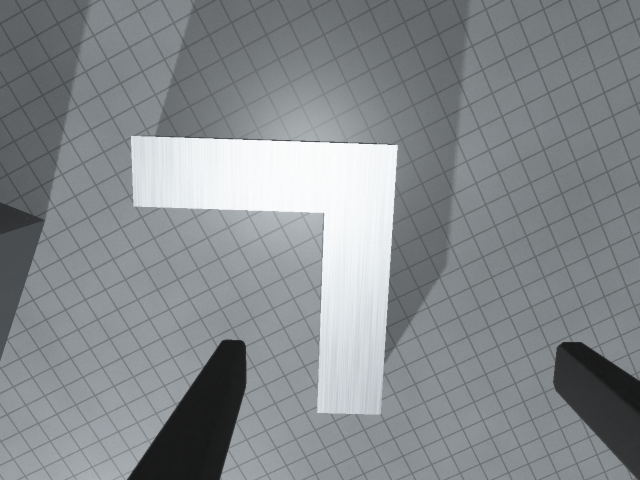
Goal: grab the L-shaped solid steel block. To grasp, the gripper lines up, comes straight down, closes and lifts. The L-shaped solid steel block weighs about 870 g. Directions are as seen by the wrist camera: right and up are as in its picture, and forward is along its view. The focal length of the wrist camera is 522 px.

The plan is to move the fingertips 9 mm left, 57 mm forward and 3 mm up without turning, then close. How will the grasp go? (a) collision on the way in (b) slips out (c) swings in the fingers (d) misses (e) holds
d

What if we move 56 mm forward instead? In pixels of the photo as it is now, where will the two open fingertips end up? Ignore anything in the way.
(268, 325) and (483, 327)

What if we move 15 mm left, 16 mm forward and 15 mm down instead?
(198, 403) and (473, 404)

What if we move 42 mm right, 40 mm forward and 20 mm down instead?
(394, 397) and (630, 398)

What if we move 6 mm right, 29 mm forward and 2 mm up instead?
(278, 333) and (529, 334)

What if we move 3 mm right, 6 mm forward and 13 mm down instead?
(260, 408) and (555, 409)

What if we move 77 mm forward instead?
(273, 317) and (467, 318)
